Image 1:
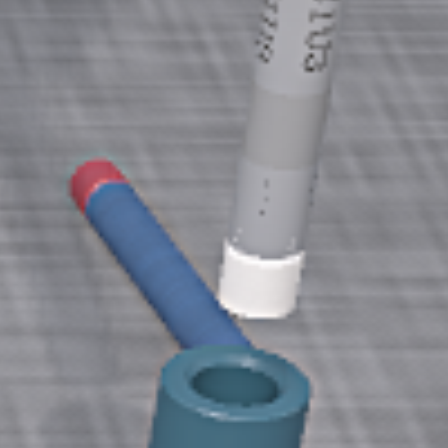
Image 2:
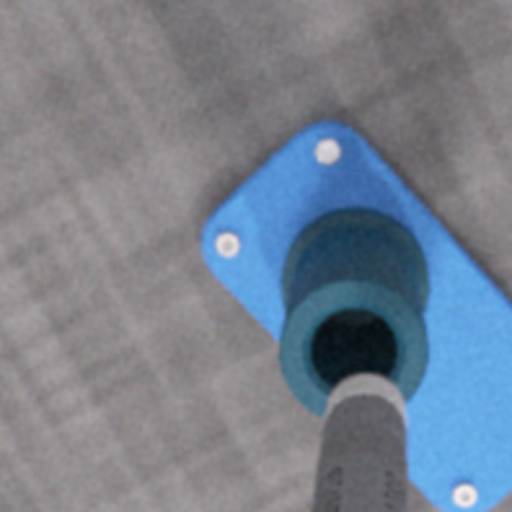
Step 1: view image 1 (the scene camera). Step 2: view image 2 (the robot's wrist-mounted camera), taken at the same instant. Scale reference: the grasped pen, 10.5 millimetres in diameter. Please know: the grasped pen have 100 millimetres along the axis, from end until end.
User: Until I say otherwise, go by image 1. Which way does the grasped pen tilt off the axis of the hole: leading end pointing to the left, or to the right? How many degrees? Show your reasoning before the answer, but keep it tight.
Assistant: Leading end at (255, 306)
30 mm back along its center line: (288, 106)
If it were straight, that would be at (292, 107)
The difference has a component of 4.4 px to the left
At about 7.65 px/mm, that's 4.4 / 7.65 = 0.6 mm
Its rear end leans asin(0.6 / 30) = 1° that way, so its leading end points to the right
Answer: 1° right

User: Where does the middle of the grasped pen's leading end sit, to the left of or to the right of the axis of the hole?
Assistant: right

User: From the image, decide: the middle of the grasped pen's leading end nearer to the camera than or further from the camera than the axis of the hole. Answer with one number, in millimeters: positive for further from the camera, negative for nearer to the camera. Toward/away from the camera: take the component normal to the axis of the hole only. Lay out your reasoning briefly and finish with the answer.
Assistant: Image 1: leading end at (255, 306), hole at (236, 380)
Image 2: leading end at (366, 411), hole at (354, 352)
Let g be the gap along the axis, d the offset away from image 1's camera, and s the offset to the right in image 1
s ≈ 0.8 mm
In image 1 it looks 10.2 mm out along the axis: 0.87 g + 0.49 d = 10.2
In image 2 it looks 7.6 mm out along the axis: 0.25 g - 0.94 d - 0.21 s = 7.6
Solving: g = 14.2 mm, d = -4.5 mm
Answer: -4.5
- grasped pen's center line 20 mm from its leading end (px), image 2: (363, 458)
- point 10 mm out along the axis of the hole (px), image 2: (353, 371)
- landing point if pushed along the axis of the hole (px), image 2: (365, 382)
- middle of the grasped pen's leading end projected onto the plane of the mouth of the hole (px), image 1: (239, 396)
